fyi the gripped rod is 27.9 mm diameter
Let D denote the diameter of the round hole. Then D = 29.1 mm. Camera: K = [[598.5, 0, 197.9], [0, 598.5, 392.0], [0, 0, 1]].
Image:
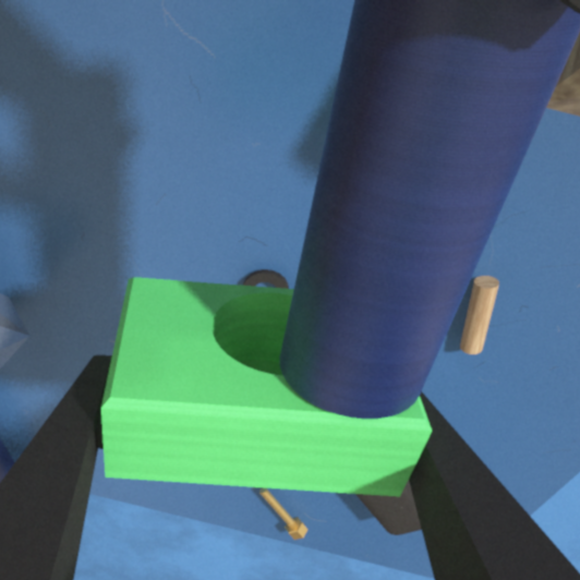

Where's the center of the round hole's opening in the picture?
(279, 331)
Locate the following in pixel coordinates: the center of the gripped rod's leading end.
(349, 368)
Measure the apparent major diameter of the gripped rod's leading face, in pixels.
145 px
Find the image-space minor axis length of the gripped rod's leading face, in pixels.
87 px
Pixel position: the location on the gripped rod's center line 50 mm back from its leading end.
(435, 99)
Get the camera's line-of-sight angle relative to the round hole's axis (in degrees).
54°
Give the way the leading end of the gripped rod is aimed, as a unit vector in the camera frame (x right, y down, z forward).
[-0.07, 0.73, 0.68]
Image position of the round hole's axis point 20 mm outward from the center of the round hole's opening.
(296, 246)
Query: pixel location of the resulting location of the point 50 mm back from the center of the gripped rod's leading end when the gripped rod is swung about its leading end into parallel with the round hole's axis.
(435, 99)
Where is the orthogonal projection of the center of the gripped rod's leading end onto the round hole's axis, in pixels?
(280, 326)
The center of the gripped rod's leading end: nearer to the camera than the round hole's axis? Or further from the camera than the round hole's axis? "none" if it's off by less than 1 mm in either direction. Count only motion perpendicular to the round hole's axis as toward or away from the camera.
Nearer
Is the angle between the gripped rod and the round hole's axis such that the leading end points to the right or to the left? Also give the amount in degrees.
0°
